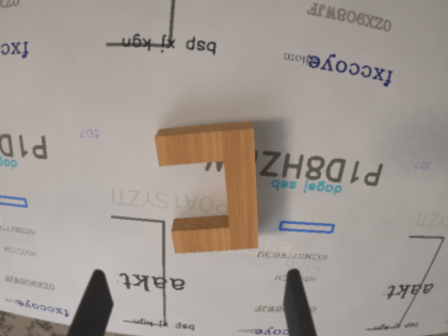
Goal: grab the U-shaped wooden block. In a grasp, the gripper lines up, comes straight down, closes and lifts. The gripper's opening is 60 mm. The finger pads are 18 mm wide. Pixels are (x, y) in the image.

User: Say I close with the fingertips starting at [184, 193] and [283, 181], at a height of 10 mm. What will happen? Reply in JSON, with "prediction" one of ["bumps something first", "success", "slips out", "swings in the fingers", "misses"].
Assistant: {"prediction": "success"}
